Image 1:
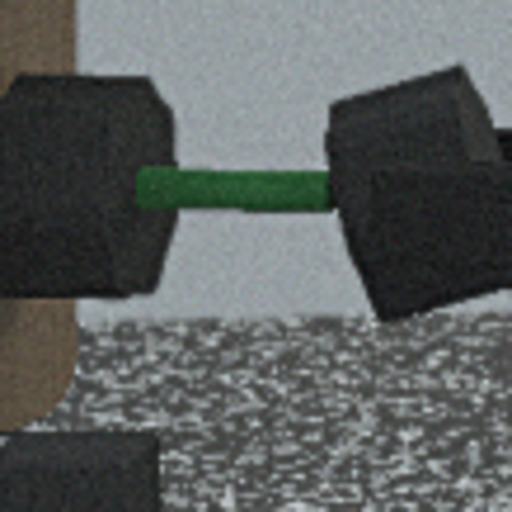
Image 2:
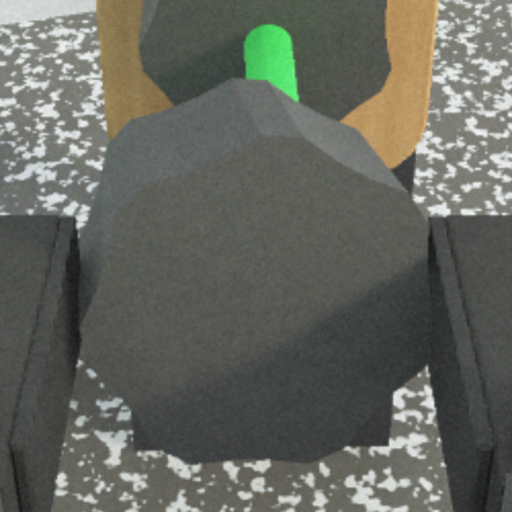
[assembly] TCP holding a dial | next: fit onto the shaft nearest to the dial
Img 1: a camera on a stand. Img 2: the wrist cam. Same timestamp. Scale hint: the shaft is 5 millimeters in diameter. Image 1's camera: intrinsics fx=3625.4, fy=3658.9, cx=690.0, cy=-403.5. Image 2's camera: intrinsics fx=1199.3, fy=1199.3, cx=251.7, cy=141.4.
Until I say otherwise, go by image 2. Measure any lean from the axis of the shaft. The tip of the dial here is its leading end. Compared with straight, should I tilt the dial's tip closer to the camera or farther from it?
Closer to the camera.
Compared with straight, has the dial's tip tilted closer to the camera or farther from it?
Farther from the camera.
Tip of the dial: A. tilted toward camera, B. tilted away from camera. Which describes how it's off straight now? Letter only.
B
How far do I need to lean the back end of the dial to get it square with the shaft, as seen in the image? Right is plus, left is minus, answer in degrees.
-8°
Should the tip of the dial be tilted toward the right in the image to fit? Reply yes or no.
yes
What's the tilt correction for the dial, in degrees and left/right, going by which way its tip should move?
8° right
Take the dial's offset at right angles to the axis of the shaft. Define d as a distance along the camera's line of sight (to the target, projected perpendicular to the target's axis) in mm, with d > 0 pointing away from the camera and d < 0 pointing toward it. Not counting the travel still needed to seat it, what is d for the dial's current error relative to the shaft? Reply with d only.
2.0
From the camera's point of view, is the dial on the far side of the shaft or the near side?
The far side
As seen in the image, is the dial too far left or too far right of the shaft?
Too far left
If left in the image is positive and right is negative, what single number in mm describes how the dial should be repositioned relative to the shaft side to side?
-4.1 mm
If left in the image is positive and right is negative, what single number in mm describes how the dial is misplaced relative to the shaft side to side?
+4.1 mm
